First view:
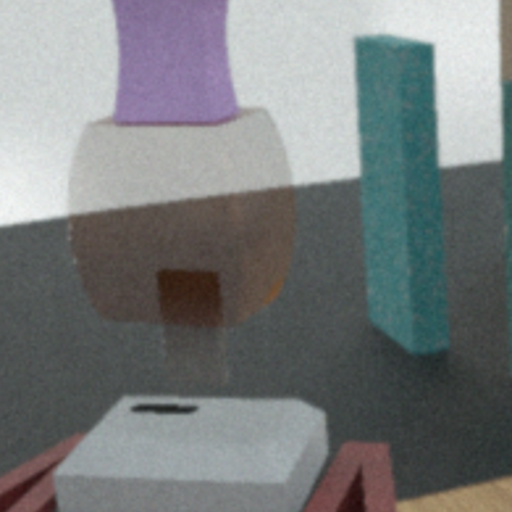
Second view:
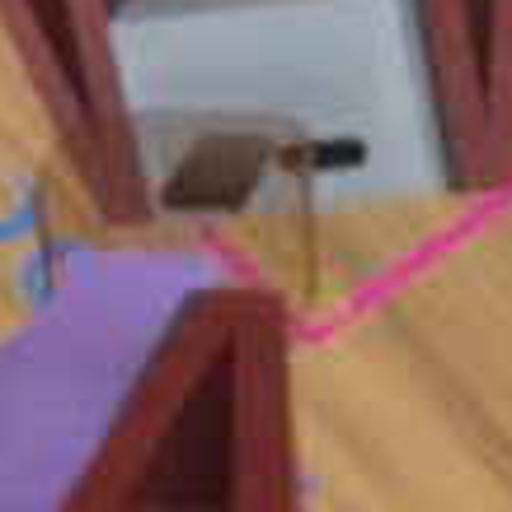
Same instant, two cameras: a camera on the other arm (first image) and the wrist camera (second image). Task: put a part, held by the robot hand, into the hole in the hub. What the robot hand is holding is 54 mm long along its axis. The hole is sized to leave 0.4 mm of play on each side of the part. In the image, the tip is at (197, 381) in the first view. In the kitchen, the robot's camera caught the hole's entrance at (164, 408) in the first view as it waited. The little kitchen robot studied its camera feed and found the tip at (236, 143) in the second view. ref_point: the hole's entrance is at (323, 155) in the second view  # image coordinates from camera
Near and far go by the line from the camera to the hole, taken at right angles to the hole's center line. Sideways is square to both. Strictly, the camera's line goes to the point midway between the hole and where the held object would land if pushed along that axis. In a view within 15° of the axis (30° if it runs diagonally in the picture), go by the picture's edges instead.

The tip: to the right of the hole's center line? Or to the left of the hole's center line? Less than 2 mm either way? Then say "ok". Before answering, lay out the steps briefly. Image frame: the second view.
Tip at (236, 143), hole at (323, 155)
Gap along the axis ≈ 4.0 mm
Pushed straight in, it lands at (249, 121)
Its miss has a component of 80.9 px to the left
Scale that way ≈ 13.98 px/mm
Offset = 80.9 / 13.98 = 5.8 mm
Answer: left
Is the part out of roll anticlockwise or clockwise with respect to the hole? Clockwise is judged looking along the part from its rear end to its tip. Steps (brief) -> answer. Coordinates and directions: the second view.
Across its tip, its midline runs from (195, 142) to (277, 144)
Matched to the hole, that would run from (196, 147) to (276, 138)
So it's rolled about 8° clockwise
Answer: clockwise
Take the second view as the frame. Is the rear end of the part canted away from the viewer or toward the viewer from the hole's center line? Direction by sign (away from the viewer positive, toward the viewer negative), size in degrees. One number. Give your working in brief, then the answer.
Tip at (236, 143)
30 mm back along its center line: (118, 339)
If it were straight, that would be at (120, 339)
The difference has a component of 1.4 px away from the viewer
At about 14.22 px/mm, that's 1.4 / 14.22 = 0.1 mm
Its rear end leans asin(0.1 / 30) = 0° that way
Answer: 0
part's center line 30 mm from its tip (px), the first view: (172, 39)
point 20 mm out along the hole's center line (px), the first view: (142, 196)
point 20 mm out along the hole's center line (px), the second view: (261, 277)
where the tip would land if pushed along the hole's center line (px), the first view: (202, 423)
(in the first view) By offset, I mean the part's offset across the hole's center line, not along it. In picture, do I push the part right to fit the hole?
No
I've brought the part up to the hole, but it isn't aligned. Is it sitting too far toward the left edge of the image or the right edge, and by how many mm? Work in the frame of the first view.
The right edge, 3.4 mm
